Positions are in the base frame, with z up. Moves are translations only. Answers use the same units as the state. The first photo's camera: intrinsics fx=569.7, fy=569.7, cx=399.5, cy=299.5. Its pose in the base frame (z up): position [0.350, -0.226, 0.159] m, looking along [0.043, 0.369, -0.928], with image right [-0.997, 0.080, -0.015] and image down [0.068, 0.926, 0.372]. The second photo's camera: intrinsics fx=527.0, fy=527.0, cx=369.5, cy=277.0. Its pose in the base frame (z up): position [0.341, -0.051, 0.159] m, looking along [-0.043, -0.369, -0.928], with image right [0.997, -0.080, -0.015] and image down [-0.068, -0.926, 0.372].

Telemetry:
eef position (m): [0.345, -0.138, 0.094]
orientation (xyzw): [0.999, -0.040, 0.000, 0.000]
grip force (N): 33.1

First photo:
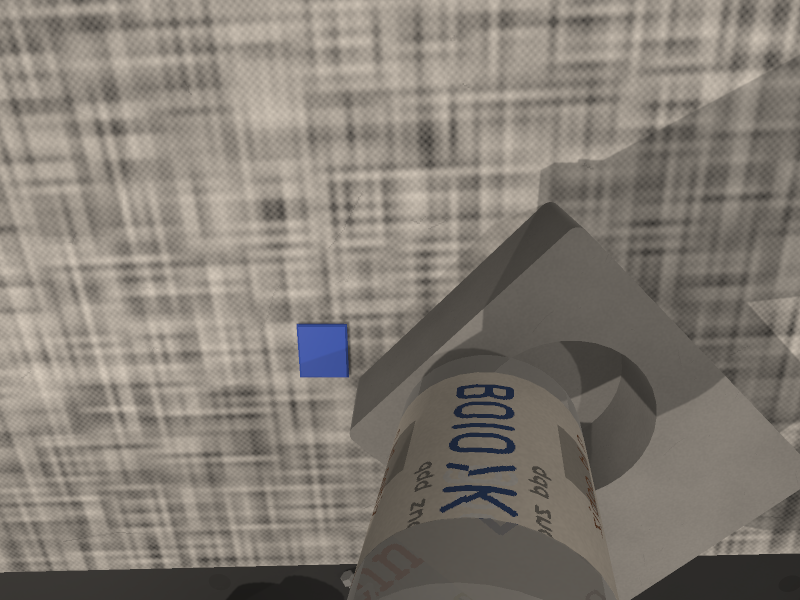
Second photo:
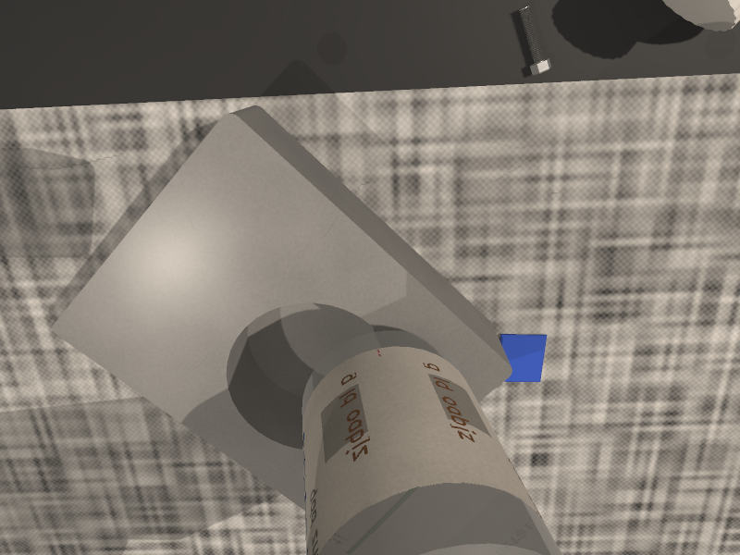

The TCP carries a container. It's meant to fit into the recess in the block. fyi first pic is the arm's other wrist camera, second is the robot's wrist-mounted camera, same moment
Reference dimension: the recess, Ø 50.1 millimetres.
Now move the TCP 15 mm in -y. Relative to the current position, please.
[0.000, -0.015, 0.000]
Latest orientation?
[0.999, -0.040, 0.000, 0.000]
